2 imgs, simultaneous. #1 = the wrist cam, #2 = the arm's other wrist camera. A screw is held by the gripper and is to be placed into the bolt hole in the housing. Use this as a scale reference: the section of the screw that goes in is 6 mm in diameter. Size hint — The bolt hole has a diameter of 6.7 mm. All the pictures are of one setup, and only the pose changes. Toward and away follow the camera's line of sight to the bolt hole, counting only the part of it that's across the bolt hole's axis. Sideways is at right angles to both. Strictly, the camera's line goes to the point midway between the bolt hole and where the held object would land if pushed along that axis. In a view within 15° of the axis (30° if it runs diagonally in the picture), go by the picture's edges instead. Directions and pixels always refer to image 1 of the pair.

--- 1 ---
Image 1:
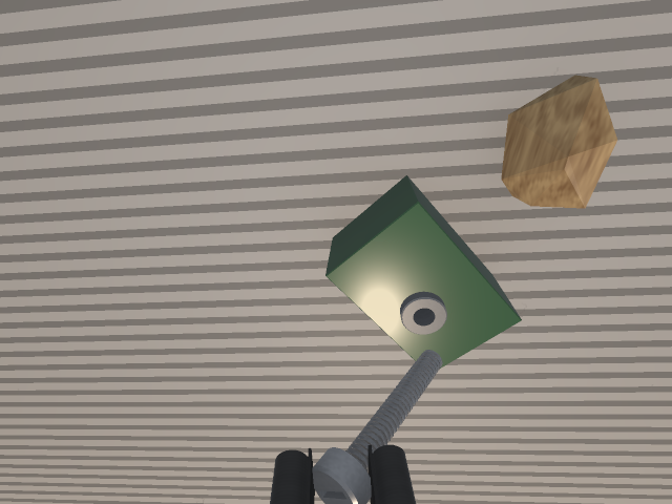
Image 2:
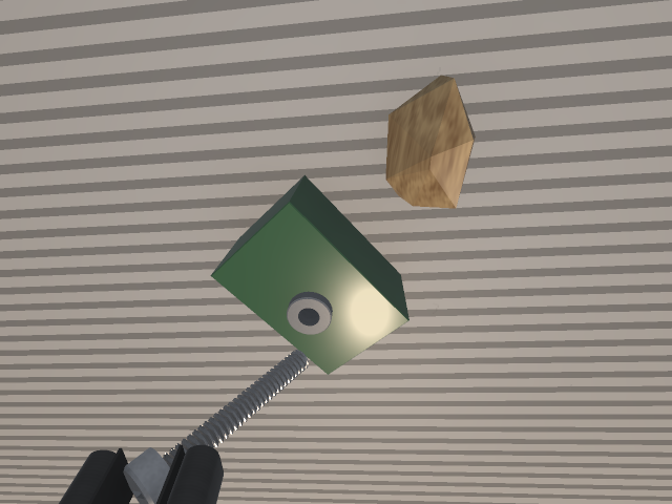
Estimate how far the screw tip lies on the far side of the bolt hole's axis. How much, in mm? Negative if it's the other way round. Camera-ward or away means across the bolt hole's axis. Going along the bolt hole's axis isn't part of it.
+1.8
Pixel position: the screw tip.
(432, 358)
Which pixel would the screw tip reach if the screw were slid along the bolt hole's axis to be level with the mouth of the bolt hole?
(423, 322)

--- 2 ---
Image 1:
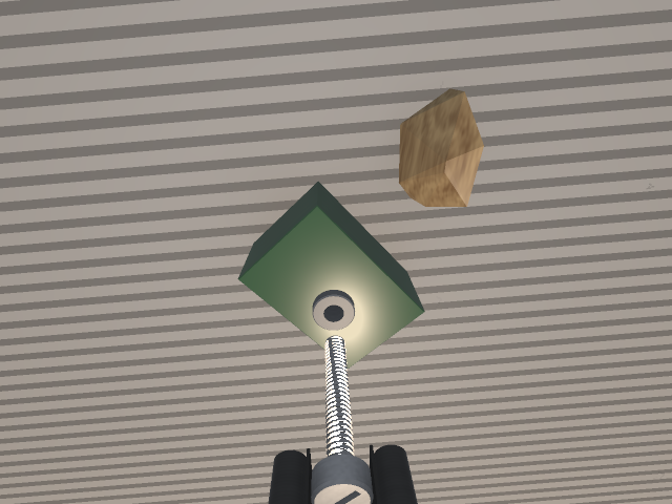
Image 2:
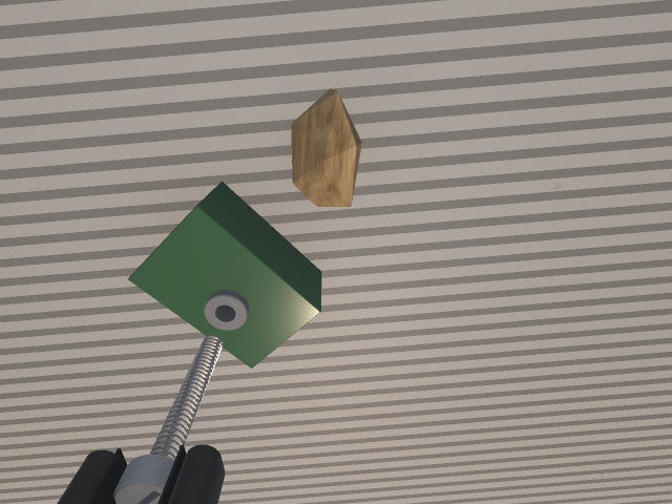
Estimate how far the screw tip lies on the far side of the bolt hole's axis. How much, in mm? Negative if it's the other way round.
0.0
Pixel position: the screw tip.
(335, 343)
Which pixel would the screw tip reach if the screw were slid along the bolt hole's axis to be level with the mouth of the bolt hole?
(333, 313)

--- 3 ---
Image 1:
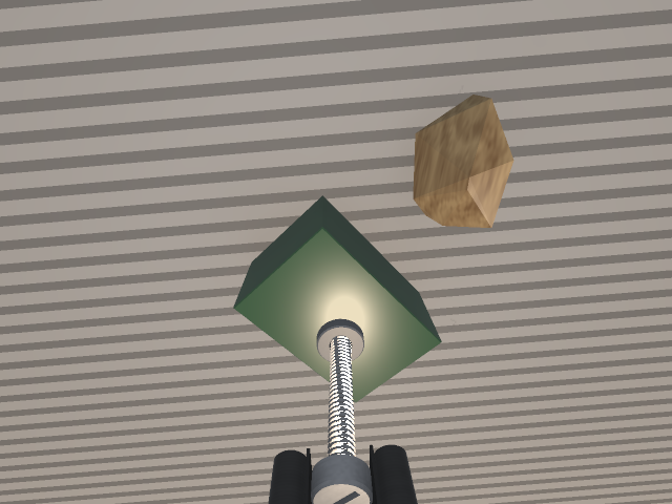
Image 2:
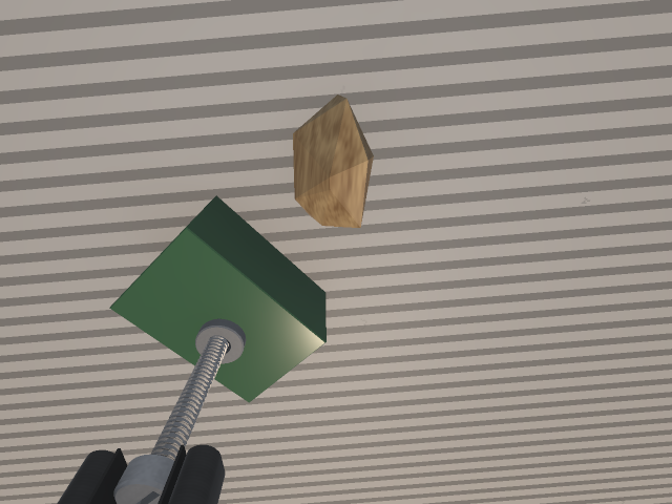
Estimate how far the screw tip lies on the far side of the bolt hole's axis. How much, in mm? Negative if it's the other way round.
-1.3
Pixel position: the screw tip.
(340, 342)
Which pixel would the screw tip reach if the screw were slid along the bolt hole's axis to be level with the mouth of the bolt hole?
(340, 342)

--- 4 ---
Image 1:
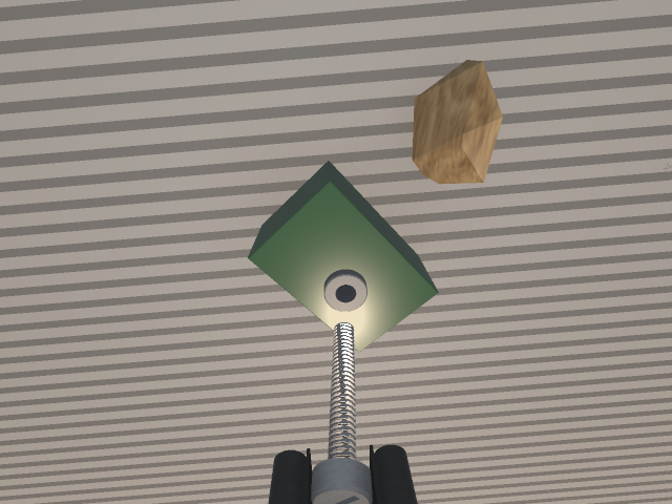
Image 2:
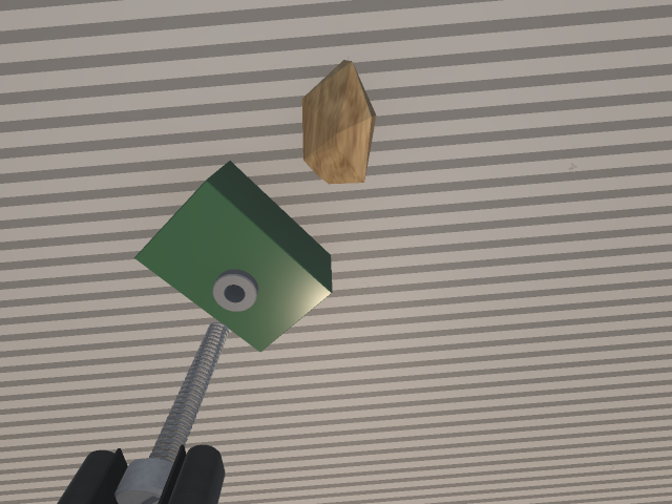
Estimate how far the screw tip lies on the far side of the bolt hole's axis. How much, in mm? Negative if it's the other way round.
+2.3
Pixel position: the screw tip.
(344, 329)
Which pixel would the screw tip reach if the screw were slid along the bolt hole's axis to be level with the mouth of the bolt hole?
(341, 300)

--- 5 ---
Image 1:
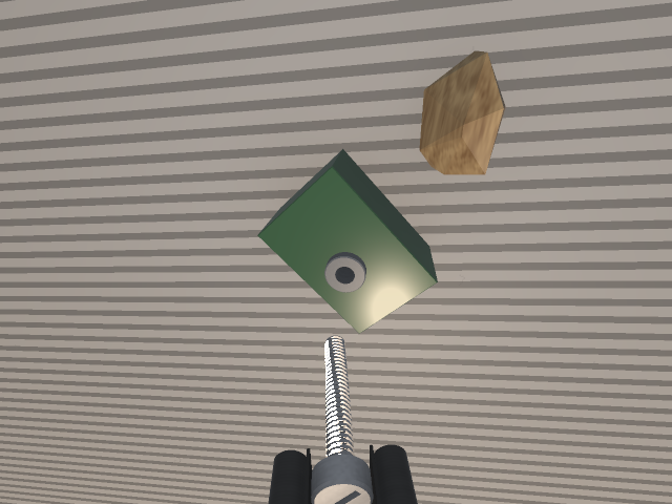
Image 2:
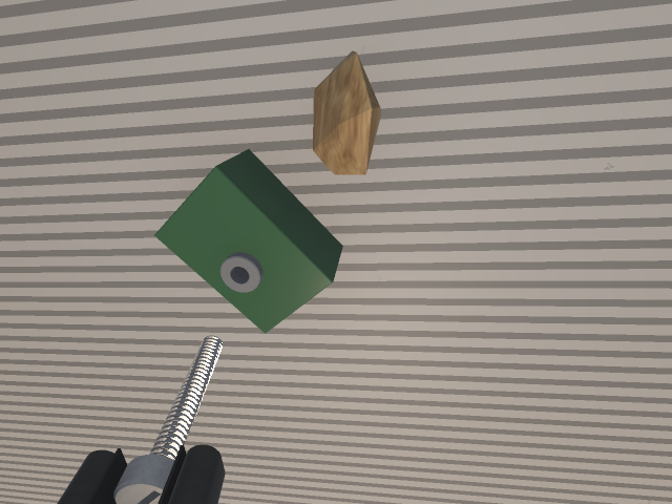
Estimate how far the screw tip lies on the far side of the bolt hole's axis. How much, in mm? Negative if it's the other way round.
+9.2
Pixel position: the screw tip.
(335, 343)
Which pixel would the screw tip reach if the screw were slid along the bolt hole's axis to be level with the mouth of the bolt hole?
(344, 298)

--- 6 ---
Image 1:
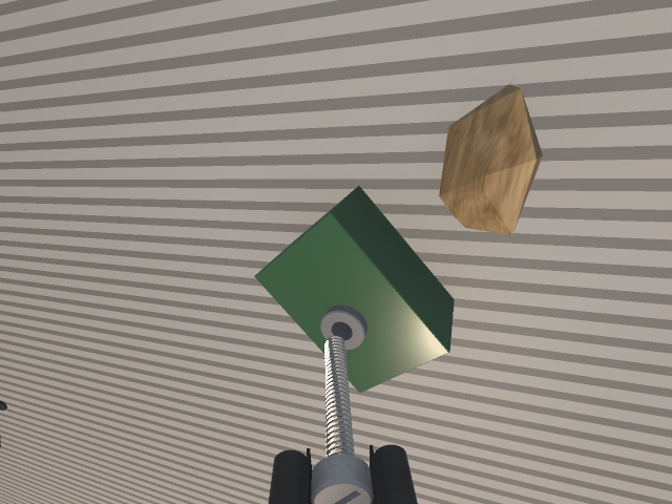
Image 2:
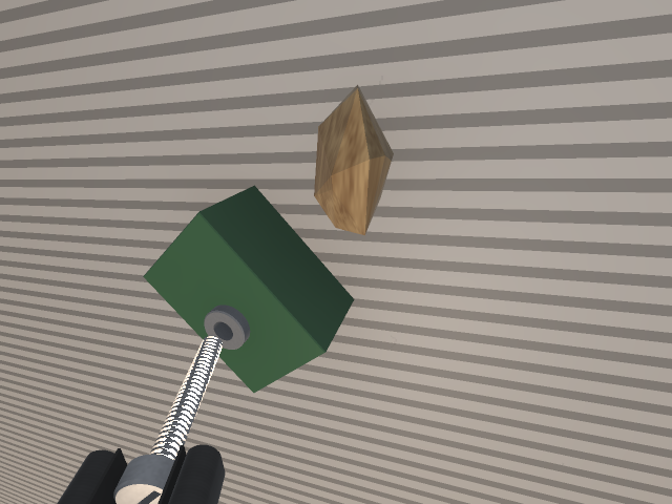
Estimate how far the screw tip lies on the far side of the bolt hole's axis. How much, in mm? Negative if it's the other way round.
+1.2
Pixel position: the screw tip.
(335, 343)
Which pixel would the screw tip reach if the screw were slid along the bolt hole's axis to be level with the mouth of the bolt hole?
(340, 333)
